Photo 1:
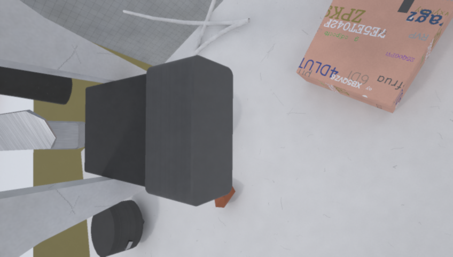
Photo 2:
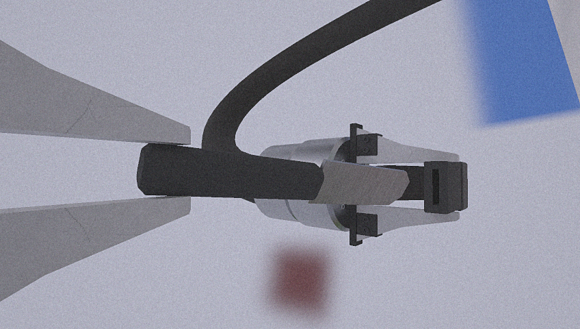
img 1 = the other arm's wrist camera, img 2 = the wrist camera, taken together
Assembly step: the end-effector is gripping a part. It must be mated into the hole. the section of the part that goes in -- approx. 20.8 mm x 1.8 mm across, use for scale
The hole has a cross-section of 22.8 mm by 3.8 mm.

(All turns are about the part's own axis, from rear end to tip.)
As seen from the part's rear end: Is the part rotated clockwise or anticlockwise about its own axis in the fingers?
clockwise
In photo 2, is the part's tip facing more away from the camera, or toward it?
away
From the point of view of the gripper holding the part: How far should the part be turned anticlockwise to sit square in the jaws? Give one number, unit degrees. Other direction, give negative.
28.9
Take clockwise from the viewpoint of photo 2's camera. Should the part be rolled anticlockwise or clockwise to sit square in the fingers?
anticlockwise
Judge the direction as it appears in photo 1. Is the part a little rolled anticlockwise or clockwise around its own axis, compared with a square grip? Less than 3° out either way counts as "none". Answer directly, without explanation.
anticlockwise
